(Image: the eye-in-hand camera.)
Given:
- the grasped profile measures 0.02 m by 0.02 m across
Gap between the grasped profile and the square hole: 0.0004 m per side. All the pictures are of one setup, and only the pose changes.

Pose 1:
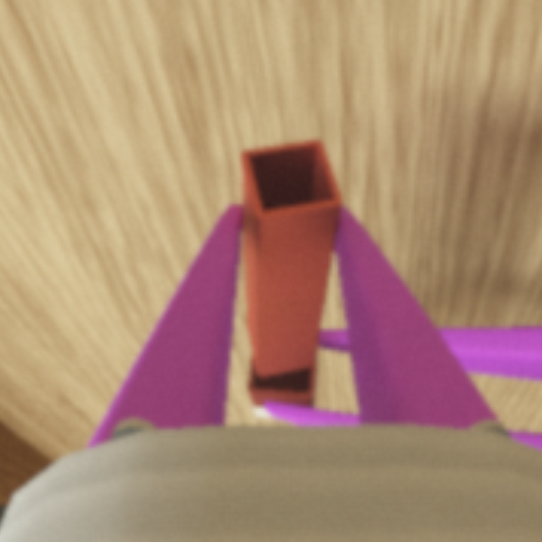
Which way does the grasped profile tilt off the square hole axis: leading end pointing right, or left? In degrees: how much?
Left, 5 deg
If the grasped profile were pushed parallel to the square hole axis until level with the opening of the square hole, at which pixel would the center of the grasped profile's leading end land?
(282, 356)
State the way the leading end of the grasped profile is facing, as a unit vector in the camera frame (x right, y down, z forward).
[-0.03, 0.62, 0.78]

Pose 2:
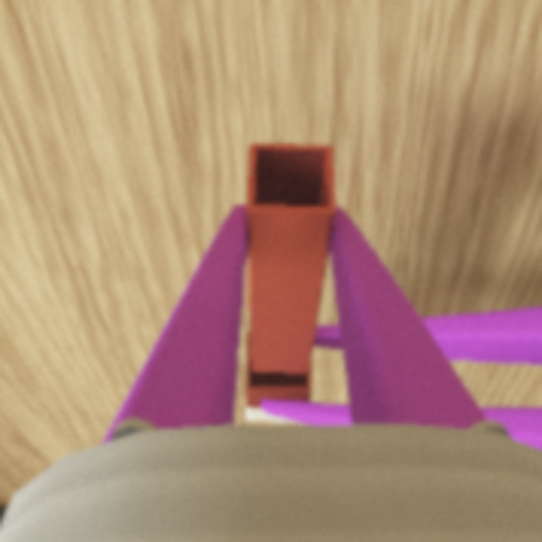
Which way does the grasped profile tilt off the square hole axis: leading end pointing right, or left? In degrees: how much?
0 deg
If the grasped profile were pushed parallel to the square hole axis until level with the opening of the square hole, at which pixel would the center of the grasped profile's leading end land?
(279, 359)
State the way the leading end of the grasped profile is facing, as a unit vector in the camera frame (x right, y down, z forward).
[-0.03, 0.62, 0.78]

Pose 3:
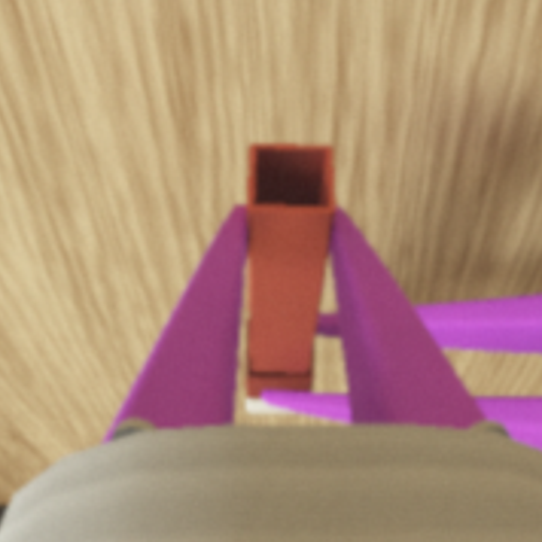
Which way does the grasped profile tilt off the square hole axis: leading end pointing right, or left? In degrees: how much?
0 deg
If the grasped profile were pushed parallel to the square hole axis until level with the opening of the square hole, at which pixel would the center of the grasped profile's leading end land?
(280, 348)
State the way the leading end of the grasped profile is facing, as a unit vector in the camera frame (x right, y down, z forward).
[-0.03, 0.62, 0.78]
